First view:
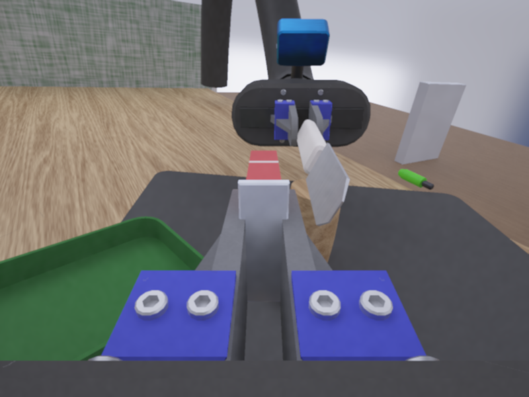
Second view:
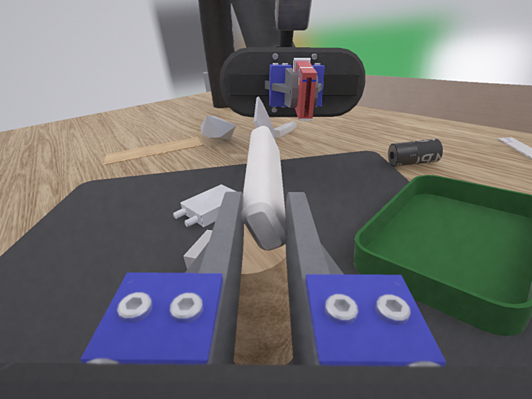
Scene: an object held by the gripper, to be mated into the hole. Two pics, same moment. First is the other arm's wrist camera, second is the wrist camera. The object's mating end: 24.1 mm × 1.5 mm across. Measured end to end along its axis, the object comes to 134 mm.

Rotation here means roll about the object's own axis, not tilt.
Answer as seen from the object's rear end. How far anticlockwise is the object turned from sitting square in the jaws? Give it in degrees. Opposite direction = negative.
25
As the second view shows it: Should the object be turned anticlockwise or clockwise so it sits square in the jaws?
clockwise
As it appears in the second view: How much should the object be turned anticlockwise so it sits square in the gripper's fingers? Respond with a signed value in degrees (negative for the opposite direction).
-25
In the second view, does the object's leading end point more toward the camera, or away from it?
away
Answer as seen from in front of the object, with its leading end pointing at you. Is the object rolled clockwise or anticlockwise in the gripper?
clockwise
